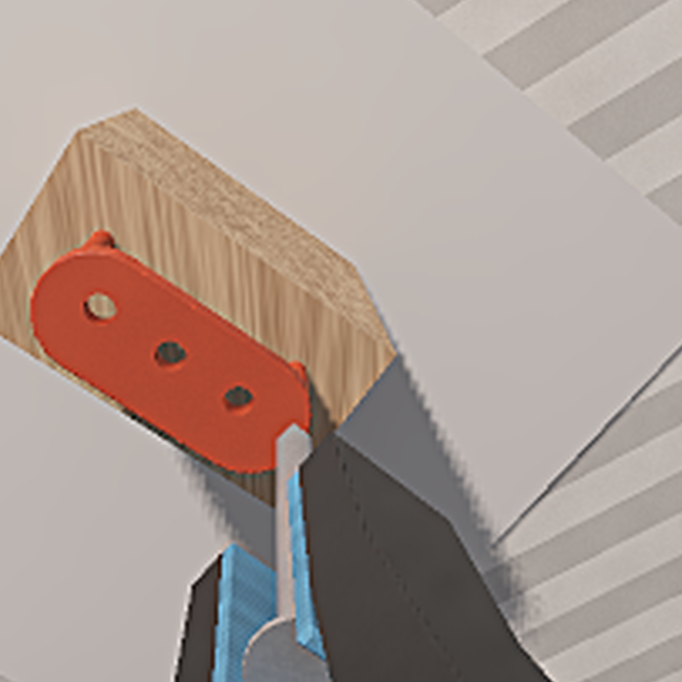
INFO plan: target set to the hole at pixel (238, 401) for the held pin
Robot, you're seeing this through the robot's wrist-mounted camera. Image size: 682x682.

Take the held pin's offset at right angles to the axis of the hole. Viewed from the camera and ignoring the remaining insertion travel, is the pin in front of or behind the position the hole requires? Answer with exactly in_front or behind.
in_front
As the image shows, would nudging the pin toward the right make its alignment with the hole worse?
Yes
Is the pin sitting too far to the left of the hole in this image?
No
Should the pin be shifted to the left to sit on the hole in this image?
Yes
